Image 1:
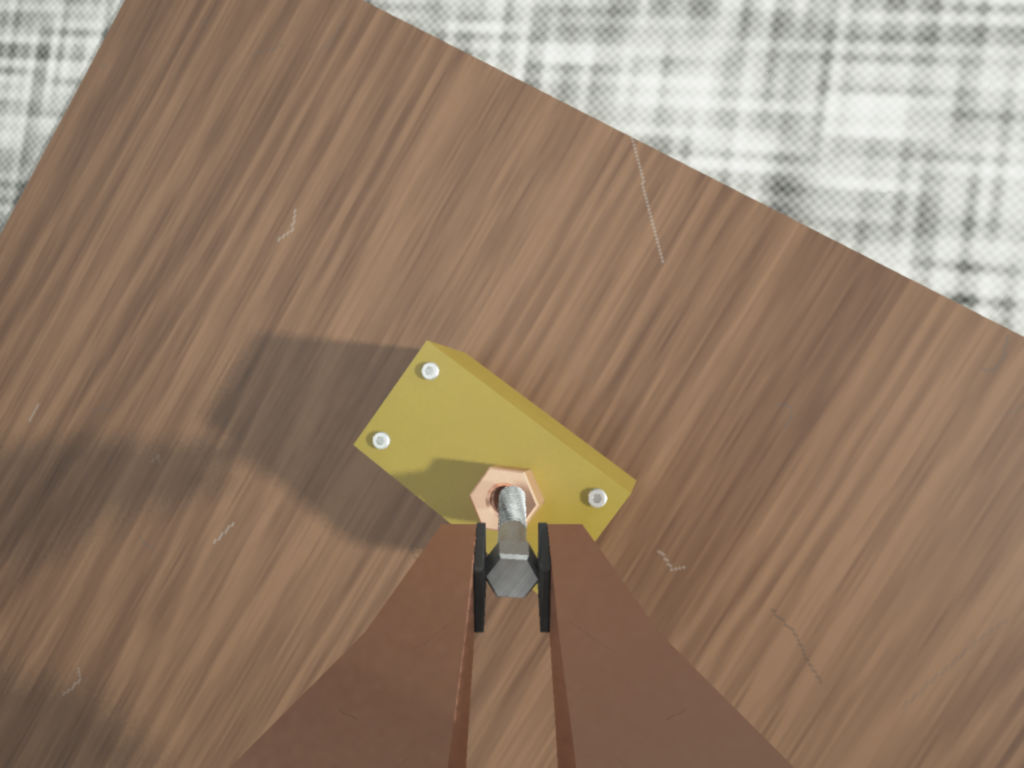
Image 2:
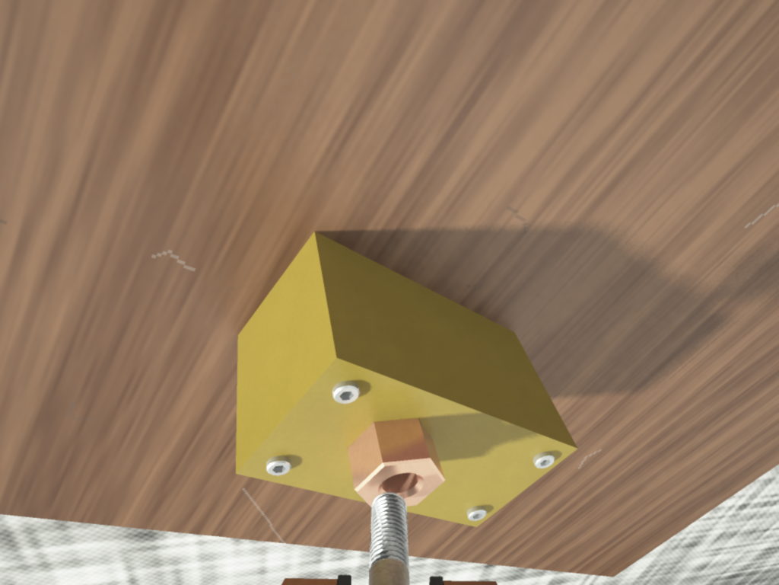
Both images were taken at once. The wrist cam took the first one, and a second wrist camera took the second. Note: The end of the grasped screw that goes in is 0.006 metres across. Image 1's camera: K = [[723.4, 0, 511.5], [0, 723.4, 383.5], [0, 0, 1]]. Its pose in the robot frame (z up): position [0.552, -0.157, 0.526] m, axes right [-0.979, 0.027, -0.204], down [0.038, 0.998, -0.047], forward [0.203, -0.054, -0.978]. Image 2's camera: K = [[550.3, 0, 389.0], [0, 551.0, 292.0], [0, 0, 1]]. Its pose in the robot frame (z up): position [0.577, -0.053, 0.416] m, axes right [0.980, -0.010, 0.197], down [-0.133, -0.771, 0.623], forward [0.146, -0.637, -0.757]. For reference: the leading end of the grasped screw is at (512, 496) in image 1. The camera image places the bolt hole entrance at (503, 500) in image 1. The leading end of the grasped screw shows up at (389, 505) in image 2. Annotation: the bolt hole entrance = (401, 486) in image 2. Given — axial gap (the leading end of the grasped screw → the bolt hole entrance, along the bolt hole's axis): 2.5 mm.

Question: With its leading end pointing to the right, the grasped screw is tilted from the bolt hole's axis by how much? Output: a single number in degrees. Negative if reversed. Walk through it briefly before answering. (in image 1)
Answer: Leading end at (512, 496)
30 mm back along its center line: (512, 576)
If it were straight, that would be at (478, 514)
The difference has a component of 30.1 px to the right
At about 5.32 px/mm, that's 30.1 / 5.32 = 5.7 mm
Its rear end leans asin(5.7 / 30) = 11° that way, so its leading end points to the left
Answer: -11

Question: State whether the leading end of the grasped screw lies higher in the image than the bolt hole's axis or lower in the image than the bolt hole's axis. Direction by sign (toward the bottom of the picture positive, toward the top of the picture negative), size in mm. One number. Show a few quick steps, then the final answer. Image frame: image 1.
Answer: Leading end at (512, 496), bolt hole at (503, 500)
Gap along the axis ≈ 2.5 mm
Pushed straight in, it lands at (514, 495)
Its miss has a component of 5.0 px toward the top of the picture
Scale that way ≈ 4.44 px/mm
Offset = 5.0 / 4.44 = 1.1 mm
Answer: -1.1

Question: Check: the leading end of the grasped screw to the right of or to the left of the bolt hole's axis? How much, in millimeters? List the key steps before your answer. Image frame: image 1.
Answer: Leading end at (512, 496), bolt hole at (503, 500)
Gap along the axis ≈ 2.5 mm
Pushed straight in, it lands at (514, 495)
Its miss has a component of 11.3 px to the right
Scale that way ≈ 4.32 px/mm
Offset = 11.3 / 4.32 = 2.6 mm
Answer: Right, 2.6 mm

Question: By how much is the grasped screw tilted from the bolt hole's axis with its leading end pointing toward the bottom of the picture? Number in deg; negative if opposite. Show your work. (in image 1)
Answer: Leading end at (512, 496)
30 mm back along its center line: (512, 576)
If it were straight, that would be at (478, 514)
The difference has a component of 63.5 px toward the bottom of the picture
At about 5.51 px/mm, that's 63.5 / 5.51 = 11.5 mm
Its rear end leans asin(11.5 / 30) = 23° that way, so its leading end points toward the top of the picture
Answer: -23

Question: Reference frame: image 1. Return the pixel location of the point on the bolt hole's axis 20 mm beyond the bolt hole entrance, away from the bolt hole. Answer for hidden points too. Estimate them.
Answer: (481, 511)

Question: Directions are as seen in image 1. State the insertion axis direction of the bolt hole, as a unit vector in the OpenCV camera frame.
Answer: [0.20, 0.05, 0.98]

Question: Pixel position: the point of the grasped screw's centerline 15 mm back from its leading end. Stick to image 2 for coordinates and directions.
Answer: (389, 574)

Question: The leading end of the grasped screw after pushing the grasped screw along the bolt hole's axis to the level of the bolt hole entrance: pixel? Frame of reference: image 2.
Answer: (386, 492)

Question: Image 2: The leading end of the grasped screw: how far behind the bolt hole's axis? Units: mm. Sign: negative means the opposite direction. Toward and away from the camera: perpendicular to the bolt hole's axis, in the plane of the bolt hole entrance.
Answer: 0.7

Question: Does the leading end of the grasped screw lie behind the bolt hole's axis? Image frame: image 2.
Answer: Yes
